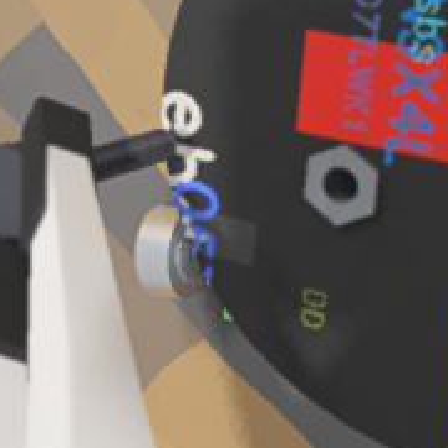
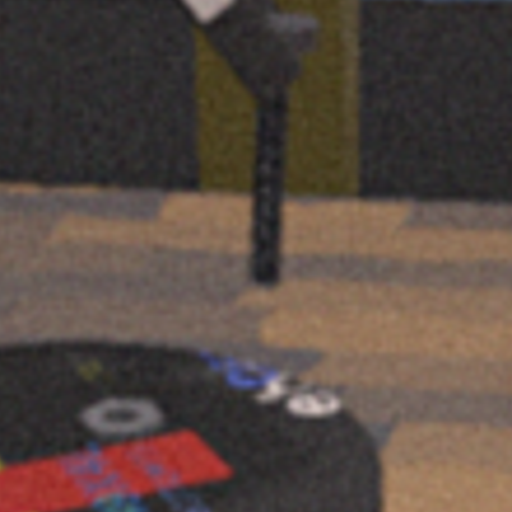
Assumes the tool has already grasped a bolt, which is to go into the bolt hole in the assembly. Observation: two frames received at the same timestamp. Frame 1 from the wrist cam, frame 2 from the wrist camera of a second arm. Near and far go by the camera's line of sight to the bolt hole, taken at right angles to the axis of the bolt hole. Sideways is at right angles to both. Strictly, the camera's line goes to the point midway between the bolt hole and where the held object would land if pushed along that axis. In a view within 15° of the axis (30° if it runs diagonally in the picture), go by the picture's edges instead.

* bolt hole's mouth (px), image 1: [340, 185]
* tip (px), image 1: [163, 144]
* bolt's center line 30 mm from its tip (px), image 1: [40, 180]
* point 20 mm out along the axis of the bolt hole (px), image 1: [288, 212]
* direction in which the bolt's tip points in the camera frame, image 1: [0.61, -0.04, 0.79]
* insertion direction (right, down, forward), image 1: [0.55, -0.04, 0.83]
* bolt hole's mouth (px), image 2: [121, 415]
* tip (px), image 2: [263, 285]
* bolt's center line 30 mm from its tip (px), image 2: [273, 77]
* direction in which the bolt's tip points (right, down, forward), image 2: [-0.04, 0.92, 0.39]
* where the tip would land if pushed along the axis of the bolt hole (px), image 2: [266, 403]
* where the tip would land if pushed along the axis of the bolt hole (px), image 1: [218, 125]
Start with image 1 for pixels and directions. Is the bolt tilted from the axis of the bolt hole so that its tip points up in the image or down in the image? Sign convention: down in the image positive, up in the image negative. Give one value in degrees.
2
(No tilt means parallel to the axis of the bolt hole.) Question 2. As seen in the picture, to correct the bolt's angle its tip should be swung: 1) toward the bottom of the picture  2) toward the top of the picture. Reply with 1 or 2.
2
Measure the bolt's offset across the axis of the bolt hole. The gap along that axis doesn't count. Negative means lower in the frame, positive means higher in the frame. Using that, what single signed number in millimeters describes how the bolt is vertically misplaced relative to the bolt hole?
+15.7 mm
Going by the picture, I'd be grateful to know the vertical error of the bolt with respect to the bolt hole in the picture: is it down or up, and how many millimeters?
Up, 15.7 mm
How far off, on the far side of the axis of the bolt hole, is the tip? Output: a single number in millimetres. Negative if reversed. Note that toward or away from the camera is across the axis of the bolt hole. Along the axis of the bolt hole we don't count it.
14.8
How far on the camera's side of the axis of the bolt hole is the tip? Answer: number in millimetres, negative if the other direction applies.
-14.8
